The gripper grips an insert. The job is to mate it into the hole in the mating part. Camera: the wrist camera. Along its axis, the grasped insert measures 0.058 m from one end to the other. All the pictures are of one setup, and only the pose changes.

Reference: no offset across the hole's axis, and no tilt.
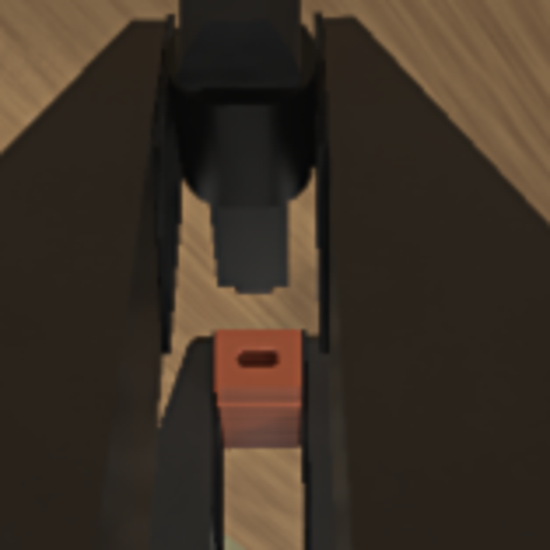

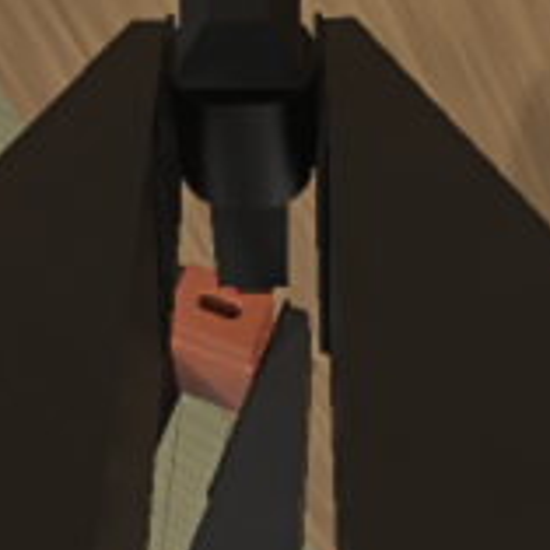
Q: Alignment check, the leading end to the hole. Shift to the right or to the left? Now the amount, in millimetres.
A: Left, 3.5 mm
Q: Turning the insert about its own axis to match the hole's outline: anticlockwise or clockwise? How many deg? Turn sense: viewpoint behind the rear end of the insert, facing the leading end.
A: Clockwise, 22.0°
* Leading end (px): [254, 288]
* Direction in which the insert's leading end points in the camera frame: [0.01, 0.47, 0.88]

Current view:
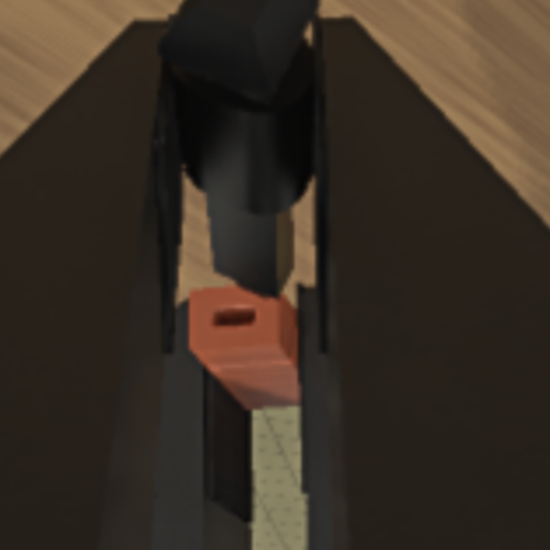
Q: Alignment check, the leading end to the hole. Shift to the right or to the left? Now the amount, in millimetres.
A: Left, 3.4 mm
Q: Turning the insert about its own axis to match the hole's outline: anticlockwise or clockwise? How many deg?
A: Anticlockwise, 26.0°
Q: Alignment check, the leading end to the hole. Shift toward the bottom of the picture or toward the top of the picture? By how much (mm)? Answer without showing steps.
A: Down, 0.7 mm
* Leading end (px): [254, 288]
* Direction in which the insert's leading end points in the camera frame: [0.01, 0.47, 0.88]
